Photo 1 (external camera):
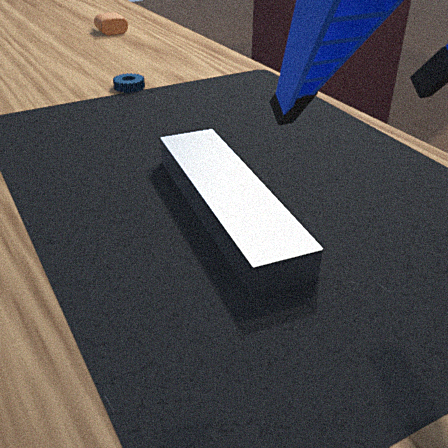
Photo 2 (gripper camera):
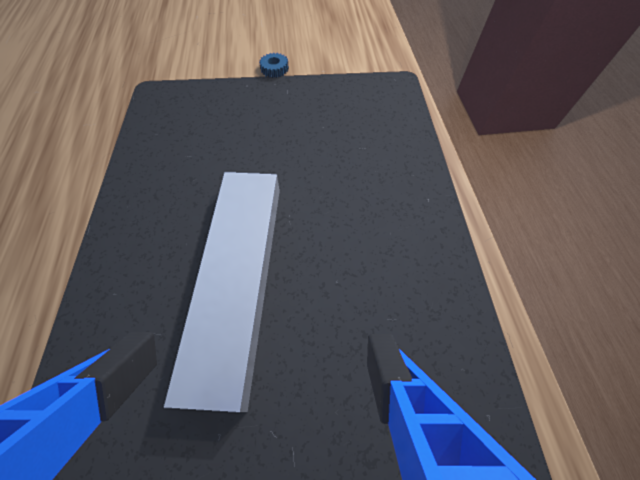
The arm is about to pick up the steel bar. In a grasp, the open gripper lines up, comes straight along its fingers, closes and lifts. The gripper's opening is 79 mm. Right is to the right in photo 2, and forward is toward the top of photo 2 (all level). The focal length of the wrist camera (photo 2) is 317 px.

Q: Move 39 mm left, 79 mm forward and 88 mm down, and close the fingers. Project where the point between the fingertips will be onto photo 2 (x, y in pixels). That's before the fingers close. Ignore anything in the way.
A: [237, 259]

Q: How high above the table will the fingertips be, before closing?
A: 11 mm

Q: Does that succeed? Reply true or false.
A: true
